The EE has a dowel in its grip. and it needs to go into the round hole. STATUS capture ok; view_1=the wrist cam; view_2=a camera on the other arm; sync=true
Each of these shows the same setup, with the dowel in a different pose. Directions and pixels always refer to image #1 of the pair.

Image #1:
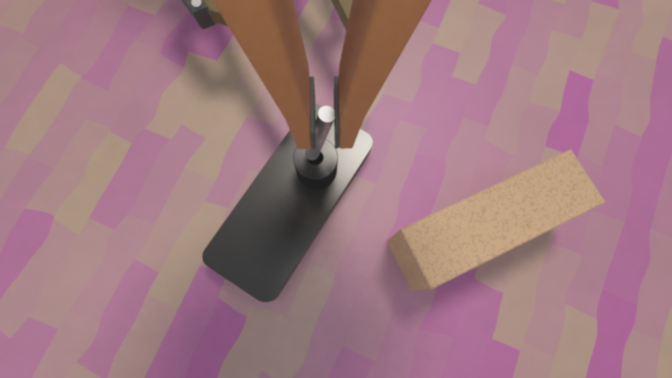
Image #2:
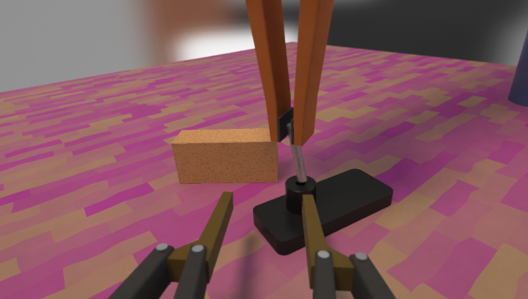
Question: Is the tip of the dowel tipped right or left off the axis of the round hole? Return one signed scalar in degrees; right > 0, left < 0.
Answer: -10
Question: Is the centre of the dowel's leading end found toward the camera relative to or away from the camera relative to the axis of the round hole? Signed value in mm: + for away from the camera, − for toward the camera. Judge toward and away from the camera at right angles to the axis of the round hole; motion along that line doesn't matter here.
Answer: +0.9
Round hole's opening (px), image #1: (315, 157)
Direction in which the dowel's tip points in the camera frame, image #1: [-0.20, 0.27, 0.94]

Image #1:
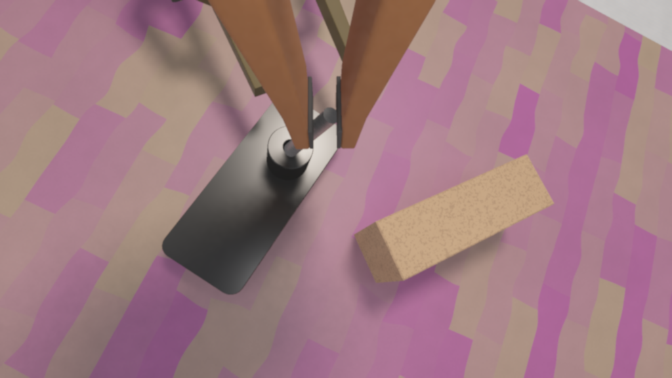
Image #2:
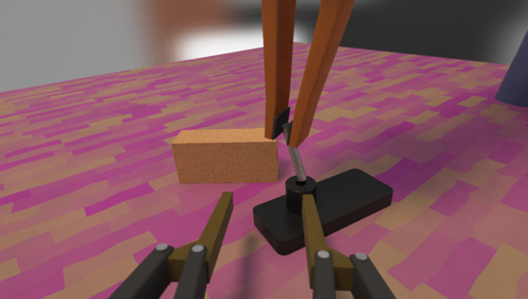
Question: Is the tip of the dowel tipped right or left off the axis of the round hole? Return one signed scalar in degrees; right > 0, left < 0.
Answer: -16
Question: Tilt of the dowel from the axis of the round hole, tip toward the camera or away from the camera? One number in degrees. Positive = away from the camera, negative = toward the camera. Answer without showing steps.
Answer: -3
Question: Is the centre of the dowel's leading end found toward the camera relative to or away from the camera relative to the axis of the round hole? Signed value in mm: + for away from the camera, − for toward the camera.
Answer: -2.3
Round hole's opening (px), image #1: (290, 146)
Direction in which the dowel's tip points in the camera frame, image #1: [-0.47, 0.23, 0.85]

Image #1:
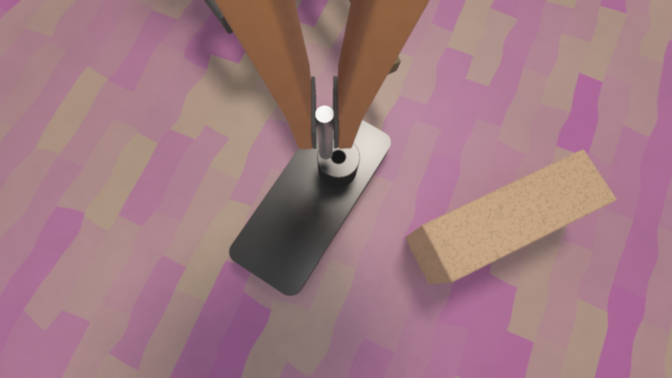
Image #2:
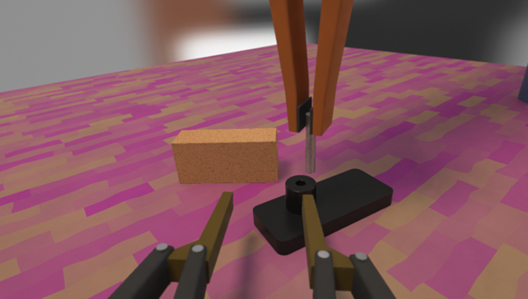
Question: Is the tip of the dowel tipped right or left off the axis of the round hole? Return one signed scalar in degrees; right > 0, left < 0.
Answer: 0
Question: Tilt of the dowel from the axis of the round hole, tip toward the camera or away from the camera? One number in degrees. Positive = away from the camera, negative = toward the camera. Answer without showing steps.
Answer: 0
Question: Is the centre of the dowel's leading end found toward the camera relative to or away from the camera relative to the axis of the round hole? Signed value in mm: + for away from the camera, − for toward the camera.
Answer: -1.9
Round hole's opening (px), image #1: (338, 156)
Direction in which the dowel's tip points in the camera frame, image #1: [-0.01, 0.26, 0.97]
